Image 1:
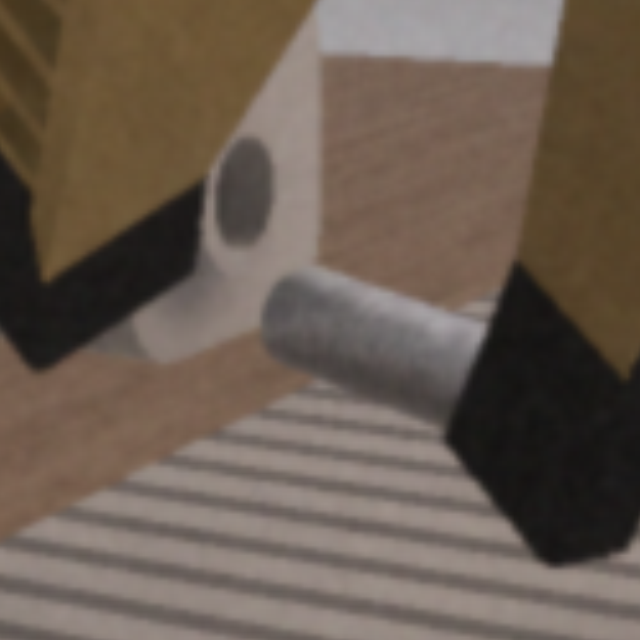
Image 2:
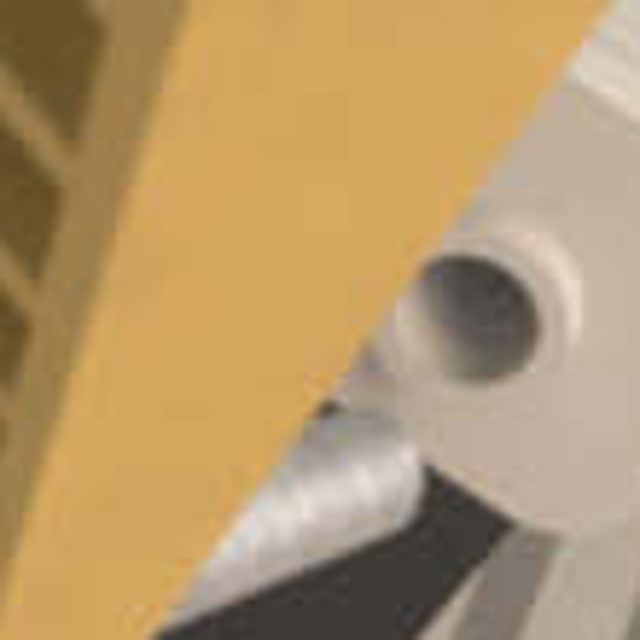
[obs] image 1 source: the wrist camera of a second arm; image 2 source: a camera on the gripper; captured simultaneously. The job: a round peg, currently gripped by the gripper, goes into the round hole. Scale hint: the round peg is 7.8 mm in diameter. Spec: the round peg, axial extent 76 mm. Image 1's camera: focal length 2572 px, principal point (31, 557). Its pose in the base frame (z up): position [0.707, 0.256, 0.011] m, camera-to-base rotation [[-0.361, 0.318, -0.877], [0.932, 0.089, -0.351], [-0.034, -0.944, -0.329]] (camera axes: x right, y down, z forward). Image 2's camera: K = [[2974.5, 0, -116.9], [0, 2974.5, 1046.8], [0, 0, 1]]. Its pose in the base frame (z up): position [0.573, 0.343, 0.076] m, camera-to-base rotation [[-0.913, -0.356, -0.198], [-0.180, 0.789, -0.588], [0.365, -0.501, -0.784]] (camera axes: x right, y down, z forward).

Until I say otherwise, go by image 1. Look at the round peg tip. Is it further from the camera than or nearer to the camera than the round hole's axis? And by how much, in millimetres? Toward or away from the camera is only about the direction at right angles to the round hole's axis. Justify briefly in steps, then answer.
Image 1: tip at (303, 317), round hole at (244, 194)
Image 2: tip at (369, 469), round hole at (467, 321)
Let g be the gap along the axis, d the offset away from image 1's camera, and s the offset downward in image 1
s ≈ 8.6 mm
In image 1 it looks 5.4 mm out along the axis: 0.86 g + 0.5 d - 0.01 s = 5.4
In image 2 it looks -1.0 mm across the axis (right is positive): 0.93 d - 0.38 s = -1.0
Solving: g = 5.0 mm, d = 2.4 mm
Final answer: Further, 2.4 mm
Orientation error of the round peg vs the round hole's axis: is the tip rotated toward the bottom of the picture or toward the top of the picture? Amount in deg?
Up, 7 deg
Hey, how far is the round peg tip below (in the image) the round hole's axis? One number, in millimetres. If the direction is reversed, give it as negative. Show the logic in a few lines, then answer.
Tip at (303, 317), round hole at (244, 194)
Gap along the axis ≈ 5.0 mm
Pushed straight in, it lands at (247, 310)
Its miss has a component of 115.0 px toward the bottom of the picture
Scale that way ≈ 13.3 px/mm
Offset = 115.0 / 13.3 = 8.6 mm
Final answer: 8.6
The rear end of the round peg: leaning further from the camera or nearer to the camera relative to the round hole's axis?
Nearer
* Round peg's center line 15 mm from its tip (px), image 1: (423, 362)
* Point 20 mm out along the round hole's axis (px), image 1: (487, 218)
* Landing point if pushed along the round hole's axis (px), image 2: (394, 424)
